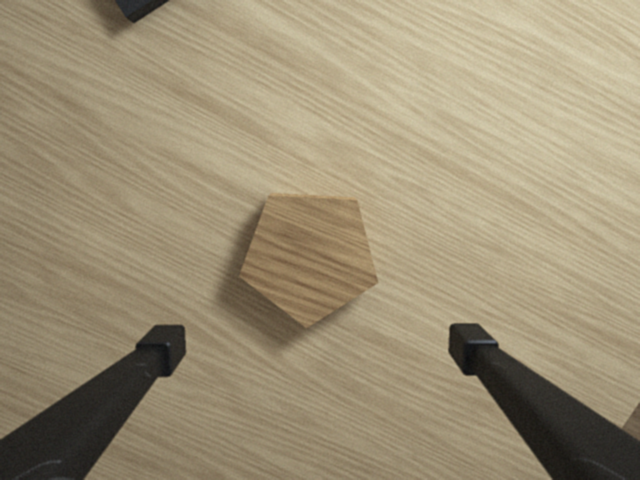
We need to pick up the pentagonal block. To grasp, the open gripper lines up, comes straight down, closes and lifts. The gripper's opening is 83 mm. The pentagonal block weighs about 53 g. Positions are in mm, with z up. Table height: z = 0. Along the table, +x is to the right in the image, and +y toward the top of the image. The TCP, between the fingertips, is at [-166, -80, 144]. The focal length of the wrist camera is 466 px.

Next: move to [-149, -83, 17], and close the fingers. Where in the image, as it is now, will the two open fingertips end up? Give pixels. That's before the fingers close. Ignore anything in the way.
[276, 263] and [418, 262]

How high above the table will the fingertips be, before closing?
17 mm

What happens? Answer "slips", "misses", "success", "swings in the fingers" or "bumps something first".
bumps something first

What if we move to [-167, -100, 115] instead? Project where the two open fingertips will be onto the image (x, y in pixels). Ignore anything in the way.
[208, 360] and [424, 359]

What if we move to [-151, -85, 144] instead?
[235, 355] and [495, 354]
